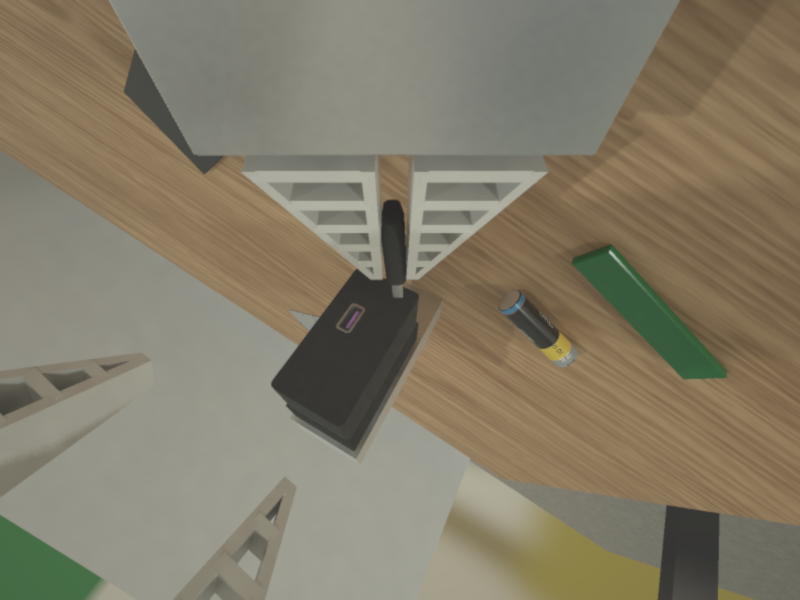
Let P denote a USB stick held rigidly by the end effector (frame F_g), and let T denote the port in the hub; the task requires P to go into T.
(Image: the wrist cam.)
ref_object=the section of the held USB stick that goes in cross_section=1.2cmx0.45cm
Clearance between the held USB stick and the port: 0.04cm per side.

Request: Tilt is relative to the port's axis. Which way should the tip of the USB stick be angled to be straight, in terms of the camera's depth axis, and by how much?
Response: Away from the camera, 2°

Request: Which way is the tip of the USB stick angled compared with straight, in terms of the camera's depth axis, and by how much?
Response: Toward the camera, 2°

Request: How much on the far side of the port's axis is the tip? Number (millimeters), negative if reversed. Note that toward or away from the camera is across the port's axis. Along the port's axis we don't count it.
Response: 7.5

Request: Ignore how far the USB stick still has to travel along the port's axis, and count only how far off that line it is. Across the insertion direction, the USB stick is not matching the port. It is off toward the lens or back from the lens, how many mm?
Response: Back from the lens, 7.5 mm.

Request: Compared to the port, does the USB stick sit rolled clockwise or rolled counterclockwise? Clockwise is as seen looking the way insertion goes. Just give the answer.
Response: counterclockwise

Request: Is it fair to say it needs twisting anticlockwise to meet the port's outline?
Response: No

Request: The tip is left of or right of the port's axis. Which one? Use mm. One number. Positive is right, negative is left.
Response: 22.3

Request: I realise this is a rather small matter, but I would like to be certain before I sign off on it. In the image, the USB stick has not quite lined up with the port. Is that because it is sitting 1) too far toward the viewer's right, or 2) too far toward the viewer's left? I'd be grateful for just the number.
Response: 1

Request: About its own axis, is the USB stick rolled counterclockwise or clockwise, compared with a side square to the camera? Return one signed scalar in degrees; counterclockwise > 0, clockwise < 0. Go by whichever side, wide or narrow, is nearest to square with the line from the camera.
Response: -3

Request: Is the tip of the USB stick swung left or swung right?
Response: It's swung right.

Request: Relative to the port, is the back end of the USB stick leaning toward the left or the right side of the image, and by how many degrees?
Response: Toward the left side, 3 degrees
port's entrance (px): (350, 317)
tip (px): (397, 286)
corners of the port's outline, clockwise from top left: (353, 304), (363, 309), (348, 331), (338, 326)
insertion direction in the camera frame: [0.00, 0.55, 0.84]
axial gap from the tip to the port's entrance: 10.7 mm
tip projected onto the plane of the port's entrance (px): (397, 299)
